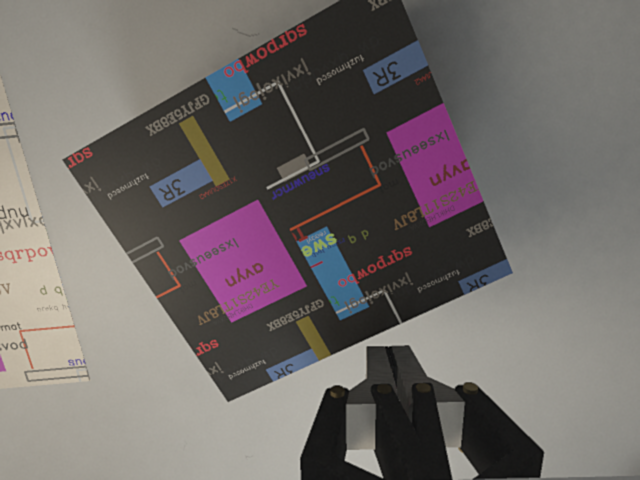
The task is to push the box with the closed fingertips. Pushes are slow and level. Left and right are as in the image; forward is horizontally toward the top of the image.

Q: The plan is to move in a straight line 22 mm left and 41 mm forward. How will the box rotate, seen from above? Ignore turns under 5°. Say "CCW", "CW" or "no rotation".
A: no rotation
